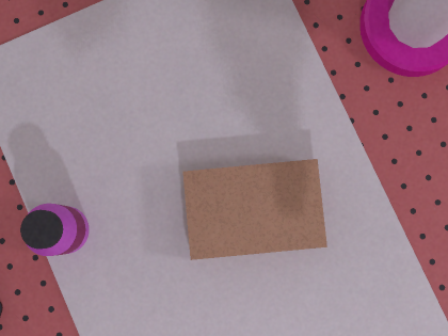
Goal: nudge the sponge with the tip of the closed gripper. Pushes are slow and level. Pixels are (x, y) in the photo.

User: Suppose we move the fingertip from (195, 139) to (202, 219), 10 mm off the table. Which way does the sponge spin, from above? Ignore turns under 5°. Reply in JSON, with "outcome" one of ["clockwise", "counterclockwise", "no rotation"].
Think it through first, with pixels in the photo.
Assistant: In the photo, it goes mostly down.
The center of mass is at (253, 209).
The push's line passes left of the center of mass.
Pushing down, left of the center of mass, turns it counterclockwise.
Answer: {"outcome": "counterclockwise"}
